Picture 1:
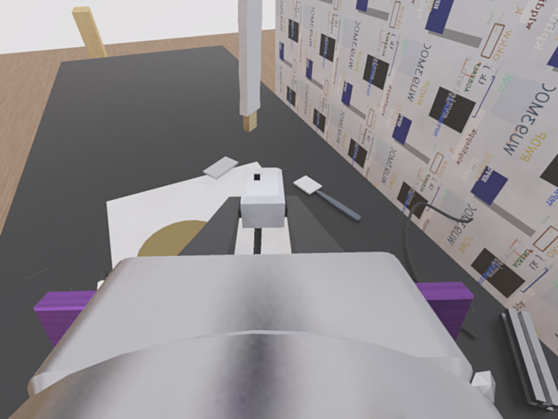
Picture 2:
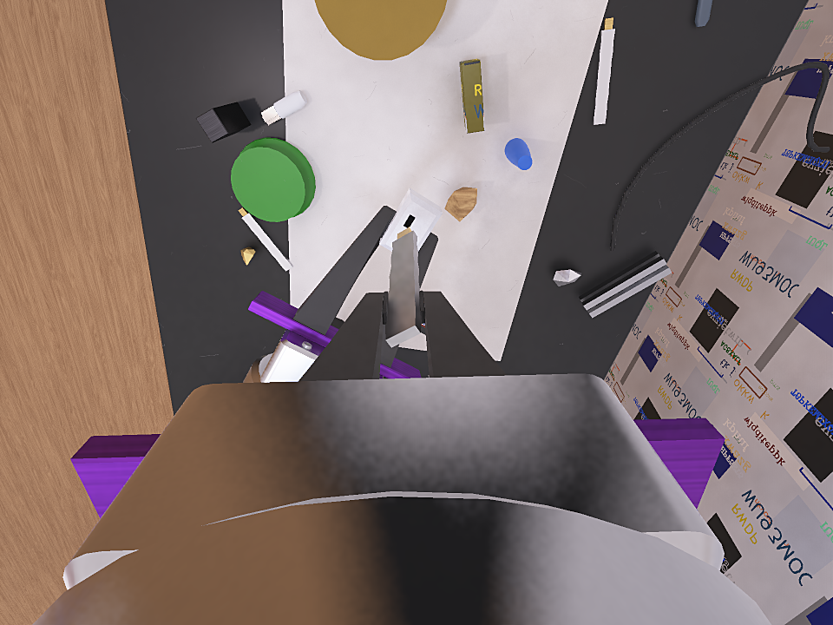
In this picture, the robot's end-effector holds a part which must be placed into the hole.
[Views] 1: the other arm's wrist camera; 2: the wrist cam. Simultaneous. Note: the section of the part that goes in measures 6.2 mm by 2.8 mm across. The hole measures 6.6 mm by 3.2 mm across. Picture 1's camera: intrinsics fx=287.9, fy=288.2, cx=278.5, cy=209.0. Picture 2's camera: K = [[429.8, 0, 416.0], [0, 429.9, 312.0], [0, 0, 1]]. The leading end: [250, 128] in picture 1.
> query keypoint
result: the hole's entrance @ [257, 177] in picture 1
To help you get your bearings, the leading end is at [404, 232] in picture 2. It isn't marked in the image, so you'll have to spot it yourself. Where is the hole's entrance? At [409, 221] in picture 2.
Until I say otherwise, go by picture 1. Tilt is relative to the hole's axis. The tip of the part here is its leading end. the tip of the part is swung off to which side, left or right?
left
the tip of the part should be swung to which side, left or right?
right
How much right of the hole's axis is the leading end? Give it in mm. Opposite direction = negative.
-2
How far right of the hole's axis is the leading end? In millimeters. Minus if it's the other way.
-2
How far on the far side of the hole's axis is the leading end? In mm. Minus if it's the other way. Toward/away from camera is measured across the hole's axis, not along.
0
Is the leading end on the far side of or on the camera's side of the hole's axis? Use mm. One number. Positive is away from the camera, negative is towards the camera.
0
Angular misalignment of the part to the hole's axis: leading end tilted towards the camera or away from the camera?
Away
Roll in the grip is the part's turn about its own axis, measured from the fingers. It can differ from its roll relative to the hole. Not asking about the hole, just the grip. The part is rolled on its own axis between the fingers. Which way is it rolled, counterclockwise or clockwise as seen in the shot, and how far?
Counterclockwise, 30°
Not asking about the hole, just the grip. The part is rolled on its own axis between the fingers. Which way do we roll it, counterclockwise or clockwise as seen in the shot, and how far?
Clockwise, 30°
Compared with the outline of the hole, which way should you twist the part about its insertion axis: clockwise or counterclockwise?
Twist it counterclockwise.
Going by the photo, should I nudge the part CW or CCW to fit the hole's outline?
Nudge it 28° CCW.
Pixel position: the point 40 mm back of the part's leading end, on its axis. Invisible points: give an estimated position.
[250, 16]
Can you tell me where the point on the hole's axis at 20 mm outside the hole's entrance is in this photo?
[255, 137]
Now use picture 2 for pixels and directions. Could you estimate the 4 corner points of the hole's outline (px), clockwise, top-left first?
[410, 214], [415, 217], [408, 229], [403, 225]
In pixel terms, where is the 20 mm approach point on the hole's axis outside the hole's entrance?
[409, 232]
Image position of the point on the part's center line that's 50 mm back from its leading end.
[403, 286]
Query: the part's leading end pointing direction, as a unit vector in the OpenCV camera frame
[-0.02, -0.53, 0.85]
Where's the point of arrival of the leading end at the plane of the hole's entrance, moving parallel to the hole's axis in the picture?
[405, 219]
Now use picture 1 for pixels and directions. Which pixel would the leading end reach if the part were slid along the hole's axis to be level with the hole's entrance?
[252, 177]
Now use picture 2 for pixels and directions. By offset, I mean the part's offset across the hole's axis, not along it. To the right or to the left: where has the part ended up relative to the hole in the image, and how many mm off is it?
To the left, 2 mm
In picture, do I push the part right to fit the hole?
Yes
